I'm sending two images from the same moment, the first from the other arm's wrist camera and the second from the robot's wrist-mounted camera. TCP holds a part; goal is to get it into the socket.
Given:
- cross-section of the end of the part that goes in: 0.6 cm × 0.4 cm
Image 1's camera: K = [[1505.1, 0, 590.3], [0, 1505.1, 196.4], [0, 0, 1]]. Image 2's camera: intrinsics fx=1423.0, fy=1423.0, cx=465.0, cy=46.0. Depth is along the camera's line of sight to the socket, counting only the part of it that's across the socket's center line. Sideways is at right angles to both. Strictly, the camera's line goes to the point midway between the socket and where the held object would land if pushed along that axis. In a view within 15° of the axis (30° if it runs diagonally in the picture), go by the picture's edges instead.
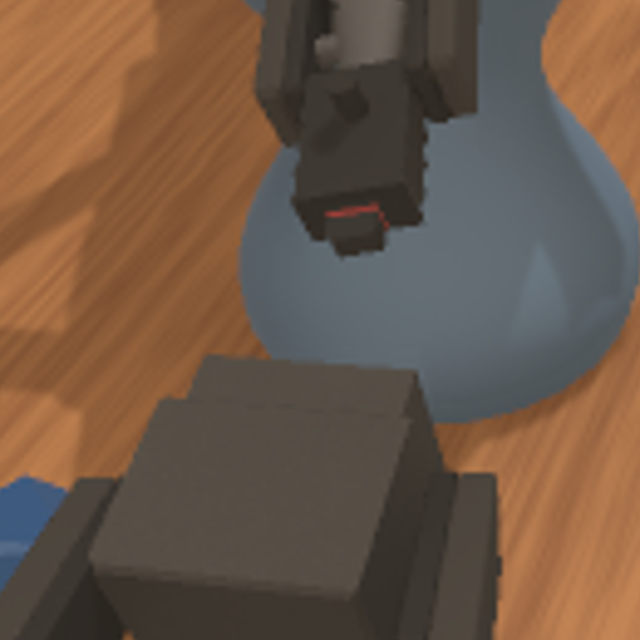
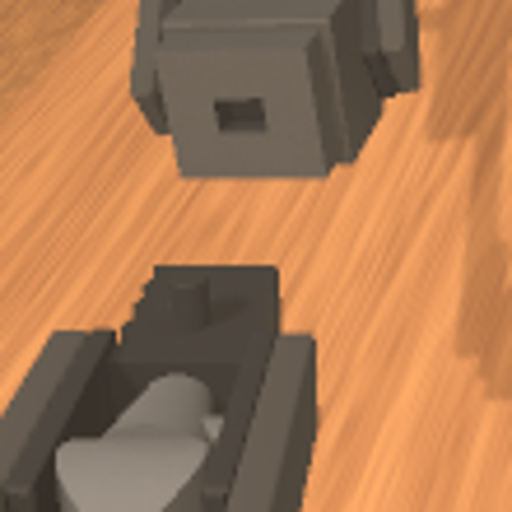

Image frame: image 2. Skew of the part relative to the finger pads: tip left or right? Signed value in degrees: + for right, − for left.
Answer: 0

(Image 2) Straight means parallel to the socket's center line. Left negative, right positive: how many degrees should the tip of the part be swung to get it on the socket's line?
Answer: 5°

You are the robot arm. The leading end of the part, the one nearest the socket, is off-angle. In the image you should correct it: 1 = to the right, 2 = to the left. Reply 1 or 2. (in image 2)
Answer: 1

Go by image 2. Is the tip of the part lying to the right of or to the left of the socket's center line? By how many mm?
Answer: Right, 10.0 mm

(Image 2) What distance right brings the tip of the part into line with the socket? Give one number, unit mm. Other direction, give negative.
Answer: -10.0

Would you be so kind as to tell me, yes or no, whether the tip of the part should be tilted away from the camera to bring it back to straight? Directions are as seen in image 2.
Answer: No

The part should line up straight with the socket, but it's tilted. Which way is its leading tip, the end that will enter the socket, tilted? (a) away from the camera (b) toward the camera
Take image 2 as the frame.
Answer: a

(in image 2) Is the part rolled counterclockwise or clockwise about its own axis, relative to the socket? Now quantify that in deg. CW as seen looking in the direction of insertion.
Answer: Clockwise, 6°

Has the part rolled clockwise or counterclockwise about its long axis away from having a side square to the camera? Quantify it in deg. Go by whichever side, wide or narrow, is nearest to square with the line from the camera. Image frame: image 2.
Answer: Can't tell exactly from this view: probably between 4° counterclockwise and 33° counterclockwise. A closer look or another angle would help.

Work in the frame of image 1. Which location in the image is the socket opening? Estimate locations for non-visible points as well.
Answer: x=332, y=422

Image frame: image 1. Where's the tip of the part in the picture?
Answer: x=355, y=246

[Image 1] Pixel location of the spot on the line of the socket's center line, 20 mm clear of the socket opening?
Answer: x=386, y=269

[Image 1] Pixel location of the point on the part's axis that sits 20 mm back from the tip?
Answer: x=366, y=117

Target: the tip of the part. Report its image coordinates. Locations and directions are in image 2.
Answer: x=225, y=279

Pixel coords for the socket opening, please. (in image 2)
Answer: x=240, y=115

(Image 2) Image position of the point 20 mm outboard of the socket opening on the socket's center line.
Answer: x=182, y=190

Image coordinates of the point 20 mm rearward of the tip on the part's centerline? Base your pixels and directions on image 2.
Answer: x=189, y=369

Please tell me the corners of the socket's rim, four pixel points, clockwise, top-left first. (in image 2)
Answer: x=212, y=99, x=262, y=98, x=268, y=131, x=219, y=132

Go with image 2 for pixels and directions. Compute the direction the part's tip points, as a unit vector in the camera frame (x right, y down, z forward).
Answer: [0.02, -0.29, 0.96]

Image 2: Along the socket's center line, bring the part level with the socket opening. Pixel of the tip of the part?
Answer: x=303, y=159

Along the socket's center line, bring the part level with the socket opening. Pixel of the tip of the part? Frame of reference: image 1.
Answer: x=275, y=455
